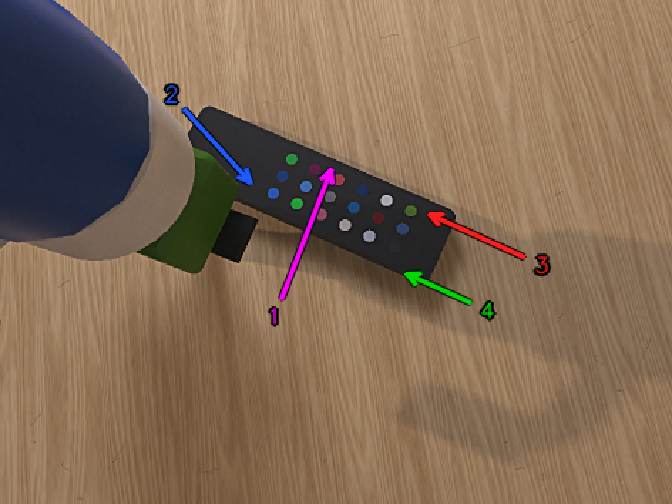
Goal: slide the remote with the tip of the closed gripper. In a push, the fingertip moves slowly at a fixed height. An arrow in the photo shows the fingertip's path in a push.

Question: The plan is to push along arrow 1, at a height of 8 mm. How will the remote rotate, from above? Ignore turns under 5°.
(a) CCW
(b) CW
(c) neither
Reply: a
